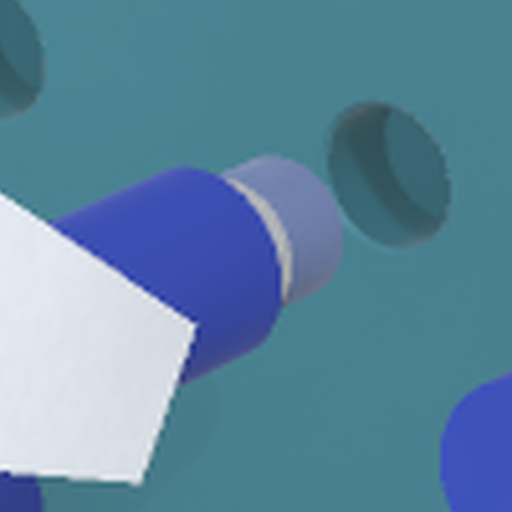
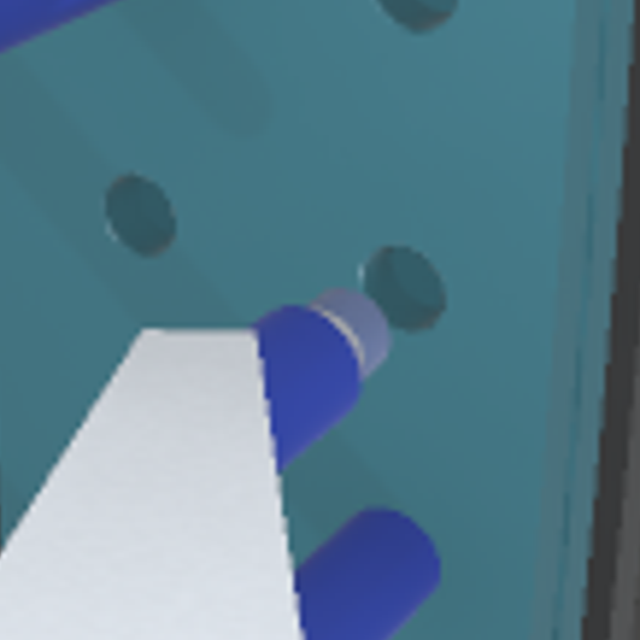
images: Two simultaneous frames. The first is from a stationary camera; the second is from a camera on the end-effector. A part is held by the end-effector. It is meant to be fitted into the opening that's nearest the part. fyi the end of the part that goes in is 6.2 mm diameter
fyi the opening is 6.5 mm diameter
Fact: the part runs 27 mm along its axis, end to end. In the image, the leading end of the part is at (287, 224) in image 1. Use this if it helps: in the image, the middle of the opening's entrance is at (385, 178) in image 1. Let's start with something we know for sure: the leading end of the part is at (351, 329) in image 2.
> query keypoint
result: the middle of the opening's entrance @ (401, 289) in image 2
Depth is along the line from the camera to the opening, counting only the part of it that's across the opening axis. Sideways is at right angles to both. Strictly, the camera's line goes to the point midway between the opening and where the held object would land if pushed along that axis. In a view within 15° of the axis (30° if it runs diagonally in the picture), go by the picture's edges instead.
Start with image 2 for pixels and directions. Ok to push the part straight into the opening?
Yes. It's lined up and straight, so guide it straight in.
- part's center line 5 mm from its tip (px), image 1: (214, 257)
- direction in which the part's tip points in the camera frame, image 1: [0.69, -0.28, 0.66]
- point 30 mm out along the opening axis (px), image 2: (153, 482)
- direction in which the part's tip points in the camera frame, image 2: [0.51, -0.26, 0.82]
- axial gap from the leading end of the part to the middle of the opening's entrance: 7.0 mm
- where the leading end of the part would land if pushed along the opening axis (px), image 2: (401, 289)
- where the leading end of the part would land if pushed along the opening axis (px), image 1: (385, 178)
